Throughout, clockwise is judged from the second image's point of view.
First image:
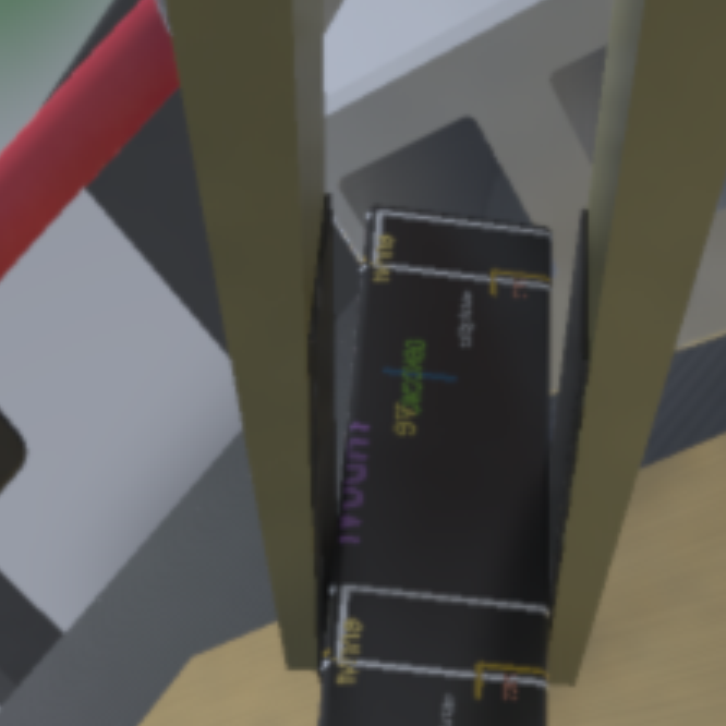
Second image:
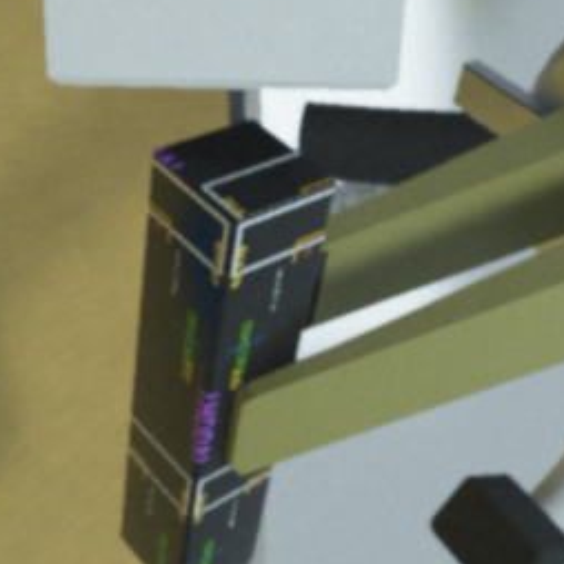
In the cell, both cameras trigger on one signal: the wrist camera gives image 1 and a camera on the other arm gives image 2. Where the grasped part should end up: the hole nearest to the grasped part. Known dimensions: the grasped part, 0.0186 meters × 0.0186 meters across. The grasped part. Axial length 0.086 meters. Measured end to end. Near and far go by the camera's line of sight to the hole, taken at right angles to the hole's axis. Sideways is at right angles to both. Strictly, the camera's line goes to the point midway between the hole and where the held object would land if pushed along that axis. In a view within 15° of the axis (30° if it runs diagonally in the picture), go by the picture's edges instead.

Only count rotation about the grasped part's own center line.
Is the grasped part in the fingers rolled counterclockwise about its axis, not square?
Yes

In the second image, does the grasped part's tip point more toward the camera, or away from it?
Toward
